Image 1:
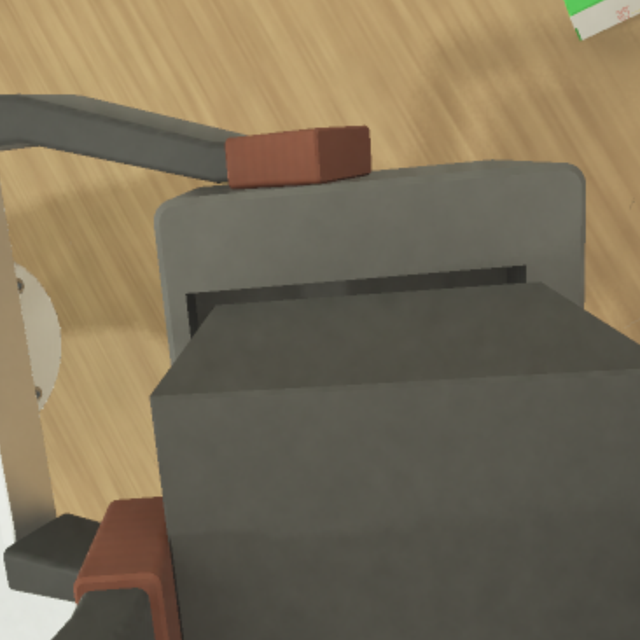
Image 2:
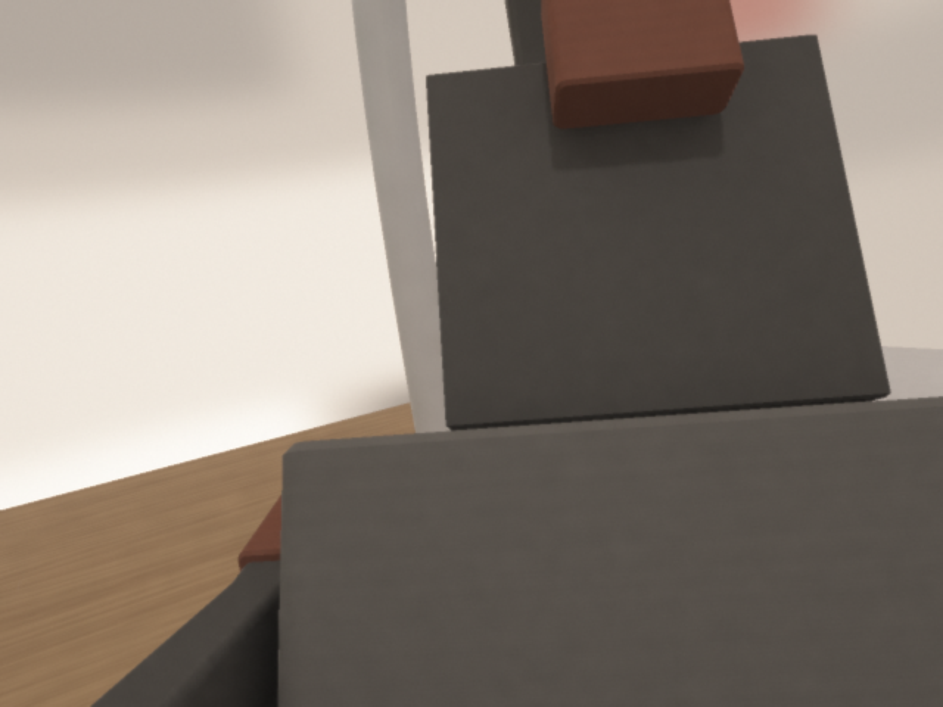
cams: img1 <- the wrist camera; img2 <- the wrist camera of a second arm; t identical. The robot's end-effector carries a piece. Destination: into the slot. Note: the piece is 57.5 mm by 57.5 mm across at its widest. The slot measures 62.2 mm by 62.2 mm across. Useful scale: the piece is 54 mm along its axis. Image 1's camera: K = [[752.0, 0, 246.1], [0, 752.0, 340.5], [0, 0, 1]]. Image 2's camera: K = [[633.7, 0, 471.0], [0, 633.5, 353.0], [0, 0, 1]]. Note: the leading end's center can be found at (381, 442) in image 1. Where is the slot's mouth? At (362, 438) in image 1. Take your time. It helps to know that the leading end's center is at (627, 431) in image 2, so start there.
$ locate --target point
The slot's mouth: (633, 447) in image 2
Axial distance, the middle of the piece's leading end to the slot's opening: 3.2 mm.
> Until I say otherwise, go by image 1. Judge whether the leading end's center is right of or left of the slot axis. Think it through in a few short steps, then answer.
Leading end at (381, 442), slot at (362, 438)
Gap along the axis ≈ 3.2 mm
Pushed straight in, it lands at (379, 436)
Its miss has a component of 16.8 px right
Scale that way ≈ 5.22 px/mm
Offset = 16.8 / 5.22 = 3.2 mm
So: Right

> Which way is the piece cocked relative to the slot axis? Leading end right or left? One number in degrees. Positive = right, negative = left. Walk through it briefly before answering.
Leading end at (381, 442)
50 mm back along its center line: (408, 594)
If it were straight, that would be at (430, 594)
The difference has a component of 21.3 px left
At about 8.11 px/mm, that's 21.3 / 8.11 = 2.6 mm
Its tail end leans asin(2.6 / 50) = 3° that way, so its leading end points right
So: 3
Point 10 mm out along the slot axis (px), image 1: (368, 458)
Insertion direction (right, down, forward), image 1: [0.05, -0.25, 0.97]
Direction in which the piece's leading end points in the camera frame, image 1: [0.11, -0.25, 0.96]
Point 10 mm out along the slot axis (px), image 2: (626, 389)
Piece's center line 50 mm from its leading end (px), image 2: (596, 170)
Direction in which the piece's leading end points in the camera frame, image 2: [0.07, 0.98, -0.21]
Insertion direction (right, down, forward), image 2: [0.06, 0.96, -0.26]
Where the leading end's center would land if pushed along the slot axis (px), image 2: (629, 450)
